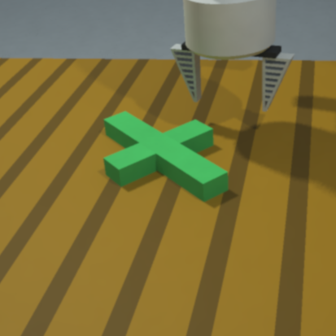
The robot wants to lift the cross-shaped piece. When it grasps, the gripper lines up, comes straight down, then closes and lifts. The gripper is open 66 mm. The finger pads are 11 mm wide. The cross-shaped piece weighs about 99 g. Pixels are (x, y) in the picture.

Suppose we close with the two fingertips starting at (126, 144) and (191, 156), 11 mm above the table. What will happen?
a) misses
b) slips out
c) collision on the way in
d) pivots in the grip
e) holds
c
